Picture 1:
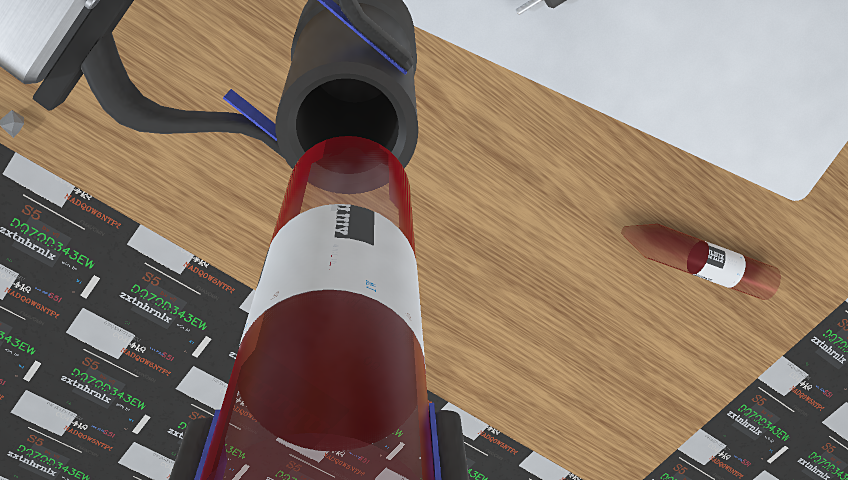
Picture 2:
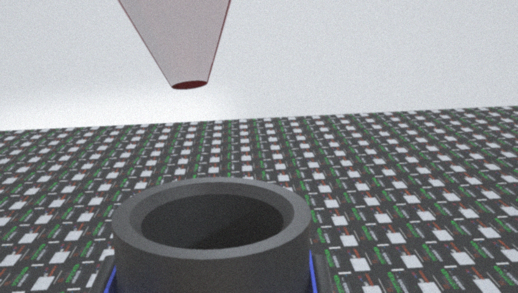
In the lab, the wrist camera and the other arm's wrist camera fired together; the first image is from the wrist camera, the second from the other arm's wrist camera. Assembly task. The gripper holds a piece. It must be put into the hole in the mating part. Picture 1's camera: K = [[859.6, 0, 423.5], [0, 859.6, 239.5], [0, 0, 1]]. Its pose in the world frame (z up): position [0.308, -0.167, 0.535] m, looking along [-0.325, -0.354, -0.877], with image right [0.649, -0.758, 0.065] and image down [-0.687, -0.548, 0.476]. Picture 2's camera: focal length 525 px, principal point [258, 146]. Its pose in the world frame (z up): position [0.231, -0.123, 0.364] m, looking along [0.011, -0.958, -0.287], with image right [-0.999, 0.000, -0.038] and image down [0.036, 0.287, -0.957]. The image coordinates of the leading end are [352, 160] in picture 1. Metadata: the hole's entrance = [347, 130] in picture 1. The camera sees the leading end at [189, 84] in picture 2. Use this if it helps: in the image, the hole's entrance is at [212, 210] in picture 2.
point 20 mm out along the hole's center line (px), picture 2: [210, 107]
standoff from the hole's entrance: 24.1 mm
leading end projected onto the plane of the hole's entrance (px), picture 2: [194, 210]
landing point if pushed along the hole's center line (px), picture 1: [355, 121]
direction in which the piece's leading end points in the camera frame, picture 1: [-0.04, -0.40, 0.92]
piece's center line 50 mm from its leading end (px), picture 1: [344, 247]
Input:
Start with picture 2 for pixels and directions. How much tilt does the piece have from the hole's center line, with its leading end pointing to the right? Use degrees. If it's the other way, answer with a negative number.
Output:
6
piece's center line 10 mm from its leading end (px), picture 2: [181, 27]
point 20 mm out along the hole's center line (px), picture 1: [344, 163]
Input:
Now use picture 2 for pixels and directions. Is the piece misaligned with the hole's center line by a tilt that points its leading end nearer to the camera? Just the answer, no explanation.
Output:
no
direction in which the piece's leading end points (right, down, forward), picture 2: [0.09, 0.93, 0.35]
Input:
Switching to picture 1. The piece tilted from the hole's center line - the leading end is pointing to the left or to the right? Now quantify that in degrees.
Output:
right, 1 degree
